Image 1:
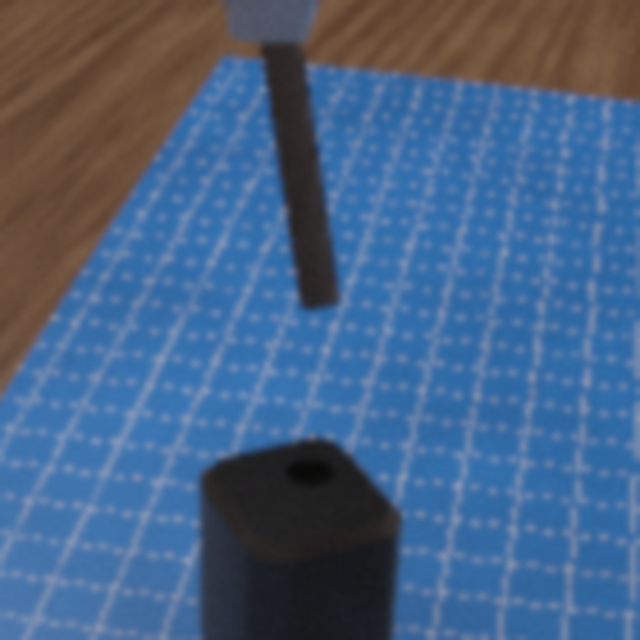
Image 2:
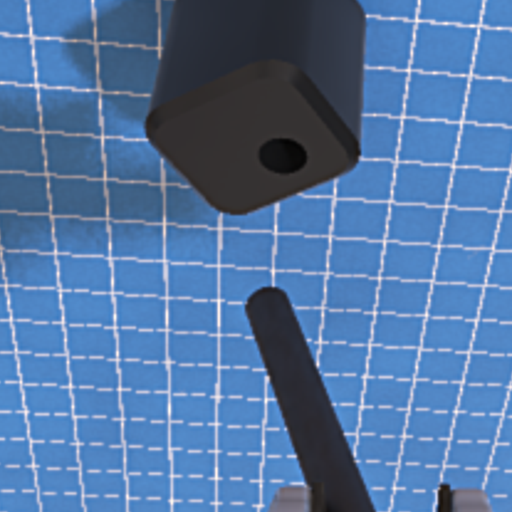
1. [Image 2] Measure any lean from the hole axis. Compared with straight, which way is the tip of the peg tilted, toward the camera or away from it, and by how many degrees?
Away from the camera, 15°

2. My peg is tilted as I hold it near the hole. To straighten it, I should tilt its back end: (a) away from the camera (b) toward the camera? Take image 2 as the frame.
a

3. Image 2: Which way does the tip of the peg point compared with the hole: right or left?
Left
